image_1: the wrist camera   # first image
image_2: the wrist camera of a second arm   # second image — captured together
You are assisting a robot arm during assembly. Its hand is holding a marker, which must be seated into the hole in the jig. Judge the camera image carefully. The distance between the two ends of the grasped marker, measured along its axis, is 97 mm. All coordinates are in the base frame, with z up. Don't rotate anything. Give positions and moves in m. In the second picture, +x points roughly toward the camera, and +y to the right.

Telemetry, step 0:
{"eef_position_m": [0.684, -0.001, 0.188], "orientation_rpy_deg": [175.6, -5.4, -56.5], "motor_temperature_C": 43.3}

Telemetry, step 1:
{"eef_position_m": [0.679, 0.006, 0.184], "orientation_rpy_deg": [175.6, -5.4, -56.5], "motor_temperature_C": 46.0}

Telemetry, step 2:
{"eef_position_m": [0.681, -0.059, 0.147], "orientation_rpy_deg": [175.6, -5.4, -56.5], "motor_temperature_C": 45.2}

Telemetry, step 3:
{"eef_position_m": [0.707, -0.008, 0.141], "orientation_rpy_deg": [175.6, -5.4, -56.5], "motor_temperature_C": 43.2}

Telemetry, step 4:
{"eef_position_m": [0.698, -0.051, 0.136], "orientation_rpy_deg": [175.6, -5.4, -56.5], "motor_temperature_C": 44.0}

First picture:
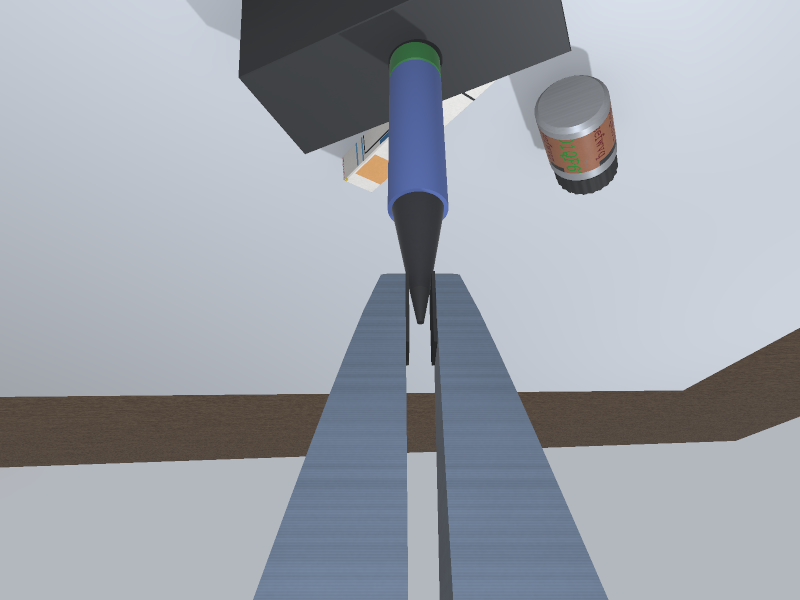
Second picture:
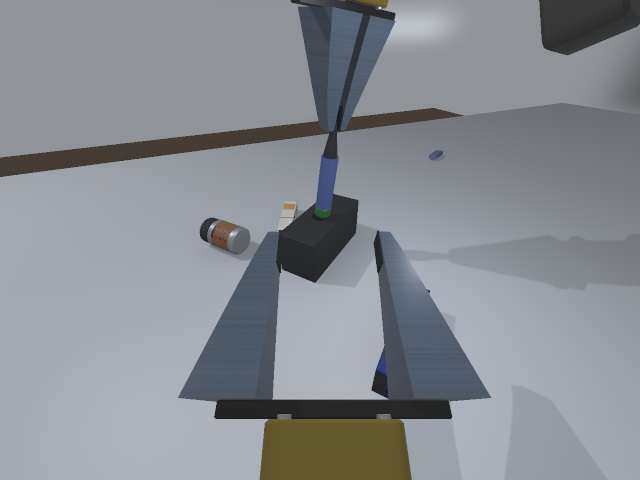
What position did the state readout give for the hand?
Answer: [0.698, -0.051, 0.136]
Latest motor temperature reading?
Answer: 44.0 C
